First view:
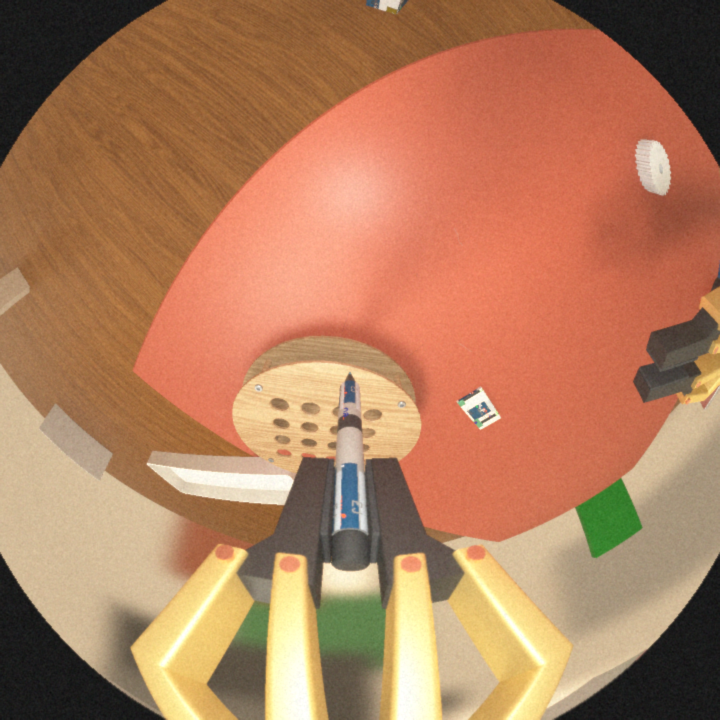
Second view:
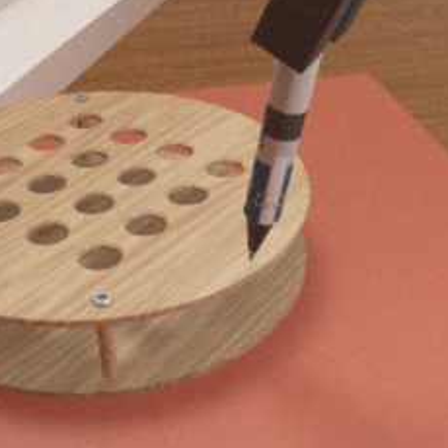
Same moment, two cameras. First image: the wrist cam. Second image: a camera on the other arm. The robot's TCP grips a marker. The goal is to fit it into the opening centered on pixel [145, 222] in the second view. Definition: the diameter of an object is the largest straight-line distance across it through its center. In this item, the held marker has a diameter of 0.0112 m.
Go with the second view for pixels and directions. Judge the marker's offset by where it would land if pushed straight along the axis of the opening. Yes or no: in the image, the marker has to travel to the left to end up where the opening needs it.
Yes
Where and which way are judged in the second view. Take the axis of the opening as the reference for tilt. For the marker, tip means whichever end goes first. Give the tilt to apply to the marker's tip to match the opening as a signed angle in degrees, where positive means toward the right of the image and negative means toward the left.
+9°
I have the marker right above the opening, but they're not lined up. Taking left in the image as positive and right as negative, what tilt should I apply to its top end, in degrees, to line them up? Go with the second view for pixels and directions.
9°
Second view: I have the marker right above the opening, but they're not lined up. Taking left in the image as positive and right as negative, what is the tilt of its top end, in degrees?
-9°
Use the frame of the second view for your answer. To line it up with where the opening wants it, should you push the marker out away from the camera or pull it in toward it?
Push out
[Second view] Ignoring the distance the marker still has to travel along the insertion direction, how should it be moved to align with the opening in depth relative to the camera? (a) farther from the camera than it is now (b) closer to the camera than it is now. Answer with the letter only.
a
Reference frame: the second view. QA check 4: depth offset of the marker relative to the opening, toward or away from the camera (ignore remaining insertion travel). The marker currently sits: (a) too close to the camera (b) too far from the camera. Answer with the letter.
a
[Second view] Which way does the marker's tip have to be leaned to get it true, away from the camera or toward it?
Toward
